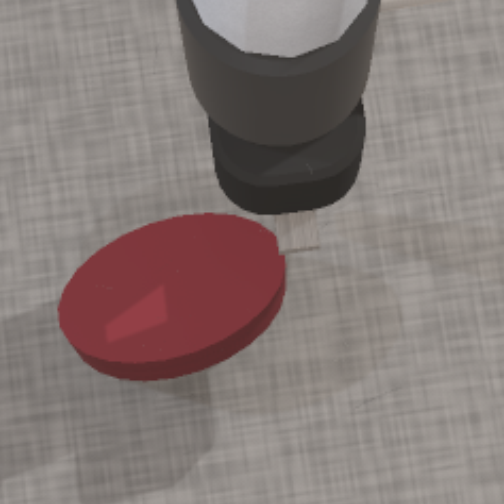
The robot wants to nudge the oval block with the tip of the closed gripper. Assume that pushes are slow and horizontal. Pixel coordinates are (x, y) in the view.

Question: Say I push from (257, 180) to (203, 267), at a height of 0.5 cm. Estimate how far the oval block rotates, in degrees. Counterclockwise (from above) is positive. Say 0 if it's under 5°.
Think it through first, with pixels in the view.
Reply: In the view, it goes mostly down.
The center of mass is at (176, 299). Projected to the push's height, it's at (178, 307).
The push's line passes through the center of mass.
Pushing down, through the center of mass, slides it with almost no turn.
Answer: 0
